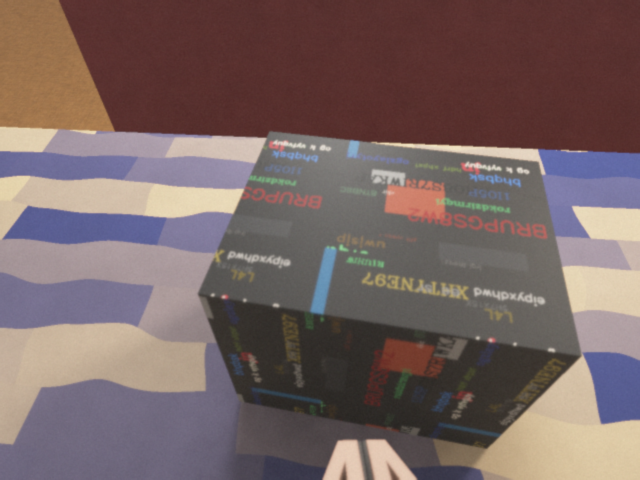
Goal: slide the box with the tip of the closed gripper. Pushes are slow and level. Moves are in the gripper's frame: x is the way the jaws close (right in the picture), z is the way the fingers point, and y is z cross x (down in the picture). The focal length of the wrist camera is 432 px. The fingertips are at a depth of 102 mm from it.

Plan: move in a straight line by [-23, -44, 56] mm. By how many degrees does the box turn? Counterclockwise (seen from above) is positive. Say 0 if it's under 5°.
-32

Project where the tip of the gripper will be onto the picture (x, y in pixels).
[278, 244]

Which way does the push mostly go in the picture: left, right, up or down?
up

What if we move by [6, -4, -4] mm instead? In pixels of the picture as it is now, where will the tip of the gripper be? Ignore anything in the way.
[391, 472]

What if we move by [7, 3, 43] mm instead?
[368, 387]

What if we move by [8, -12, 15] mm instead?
[386, 392]

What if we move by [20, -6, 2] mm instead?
[444, 444]

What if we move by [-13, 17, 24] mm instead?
[308, 466]
